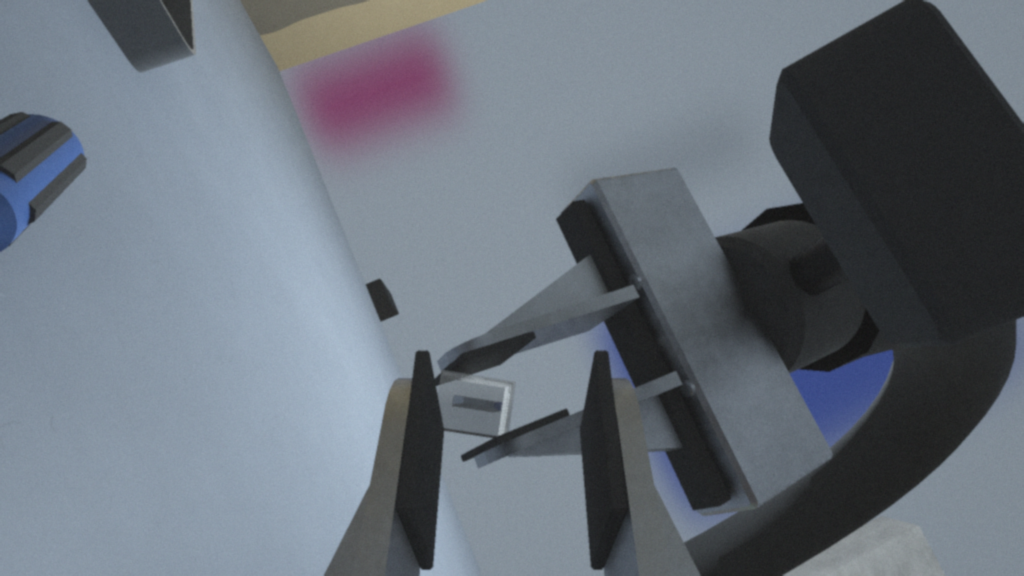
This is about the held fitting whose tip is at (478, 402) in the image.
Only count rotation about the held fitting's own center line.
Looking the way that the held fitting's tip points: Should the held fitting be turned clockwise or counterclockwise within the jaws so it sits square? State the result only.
clockwise
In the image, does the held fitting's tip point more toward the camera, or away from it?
toward
